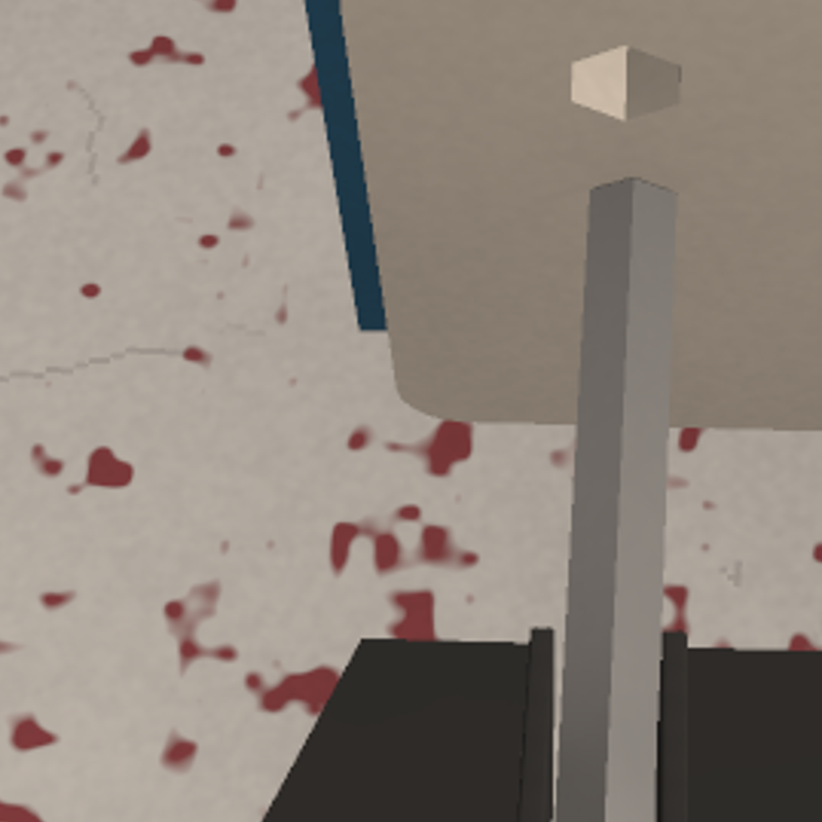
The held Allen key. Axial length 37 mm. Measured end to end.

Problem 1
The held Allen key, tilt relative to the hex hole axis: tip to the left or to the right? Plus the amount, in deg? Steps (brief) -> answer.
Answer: Tip at (633, 199)
20 mm back along its center line: (612, 657)
If it were straight, that would be at (621, 650)
The difference has a component of 8.5 px to the left
At about 27.0 px/mm, that's 8.5 / 27.0 = 0.3 mm
Its back end leans asin(0.3 / 20) = 1° that way, so its tip points to the right
Answer: Right, 1°
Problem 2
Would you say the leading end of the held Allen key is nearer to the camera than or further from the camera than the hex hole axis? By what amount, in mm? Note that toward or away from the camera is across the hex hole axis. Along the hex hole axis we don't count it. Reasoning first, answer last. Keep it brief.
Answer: Tip at (633, 199), hex hole at (625, 83)
Gap along the axis ≈ 1.8 mm
Pushed straight in, it lands at (634, 163)
Its miss has a component of 79.5 px further from the camera
Scale that way ≈ 14.33 px/mm
Offset = 79.5 / 14.33 = 5.5 mm
Answer: Further, 5.5 mm
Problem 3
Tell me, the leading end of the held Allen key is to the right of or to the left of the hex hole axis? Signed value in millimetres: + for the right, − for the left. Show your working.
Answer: Tip at (633, 199), hex hole at (625, 83)
Gap along the axis ≈ 1.8 mm
Pushed straight in, it lands at (634, 163)
Its miss has a component of 10.5 px to the right
Scale that way ≈ 24.59 px/mm
Offset = 10.5 / 24.59 = 0.4 mm
Answer: +0.4
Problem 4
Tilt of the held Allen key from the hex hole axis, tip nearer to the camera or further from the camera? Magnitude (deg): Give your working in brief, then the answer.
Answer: If it were straight, the held Allen key would be seen about 56° from end-on
It's seen about 58° from end-on
Its back end leans 58 - 56 = 2° further from the camera, so its tip points nearer to the camera
Answer: Nearer, 2°
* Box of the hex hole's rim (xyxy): [570, 47, 681, 118]
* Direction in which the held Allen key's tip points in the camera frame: [0.03, -0.87, 0.49]
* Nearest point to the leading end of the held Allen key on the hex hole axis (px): (624, 120)
